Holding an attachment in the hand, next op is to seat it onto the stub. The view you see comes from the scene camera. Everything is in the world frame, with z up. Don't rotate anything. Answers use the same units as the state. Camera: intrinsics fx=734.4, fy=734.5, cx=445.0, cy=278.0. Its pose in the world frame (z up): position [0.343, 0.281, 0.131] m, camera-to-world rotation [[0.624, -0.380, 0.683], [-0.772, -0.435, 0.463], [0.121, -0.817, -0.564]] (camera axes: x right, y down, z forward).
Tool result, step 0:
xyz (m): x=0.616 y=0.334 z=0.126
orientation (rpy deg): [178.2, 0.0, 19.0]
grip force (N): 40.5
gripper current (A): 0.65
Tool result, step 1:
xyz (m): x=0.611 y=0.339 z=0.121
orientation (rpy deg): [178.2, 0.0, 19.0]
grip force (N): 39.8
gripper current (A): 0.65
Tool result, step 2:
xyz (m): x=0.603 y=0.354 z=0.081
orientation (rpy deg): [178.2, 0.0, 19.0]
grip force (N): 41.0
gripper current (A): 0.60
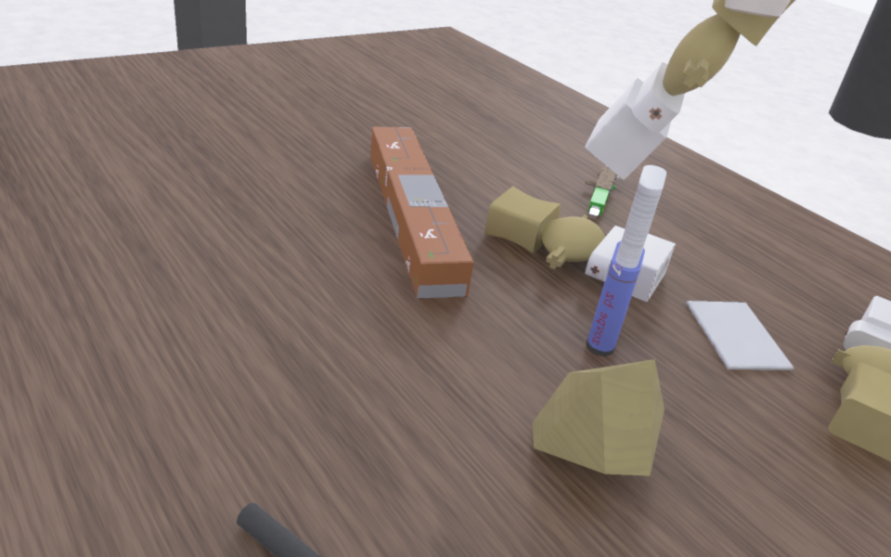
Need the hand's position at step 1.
x=0.611 y=0.339 z=0.121
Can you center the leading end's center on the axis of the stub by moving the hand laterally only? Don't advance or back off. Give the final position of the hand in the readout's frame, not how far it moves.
x=0.609 y=0.337 z=0.081
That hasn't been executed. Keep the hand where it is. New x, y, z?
x=0.603 y=0.354 z=0.081
